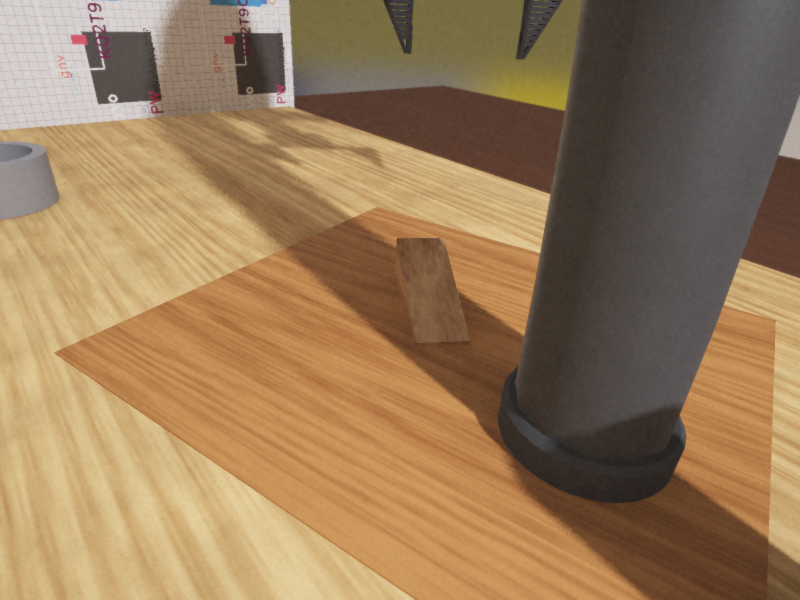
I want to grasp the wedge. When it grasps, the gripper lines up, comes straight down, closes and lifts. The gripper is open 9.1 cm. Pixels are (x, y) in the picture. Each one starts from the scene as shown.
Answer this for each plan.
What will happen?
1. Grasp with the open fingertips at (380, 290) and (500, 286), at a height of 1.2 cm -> It's held firmly, and lifts cleanly.
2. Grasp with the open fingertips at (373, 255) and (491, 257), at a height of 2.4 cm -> It's held firmly, and lifts cleanly.
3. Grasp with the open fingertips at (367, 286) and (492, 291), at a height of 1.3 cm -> It's held firmly, and lifts cleanly.
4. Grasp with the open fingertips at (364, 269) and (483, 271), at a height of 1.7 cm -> It's held firmly, and lifts cleanly.
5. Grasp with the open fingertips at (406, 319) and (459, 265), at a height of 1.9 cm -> A finger catches its edge, and pushes it aside.
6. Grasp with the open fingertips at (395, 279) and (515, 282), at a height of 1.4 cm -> It's held firmly, and lifts cleanly.
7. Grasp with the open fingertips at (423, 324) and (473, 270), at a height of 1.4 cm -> It slips out of the fingers as they lift.
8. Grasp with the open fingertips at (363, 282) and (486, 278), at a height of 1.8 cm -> It's held firmly, and lifts cleanly.
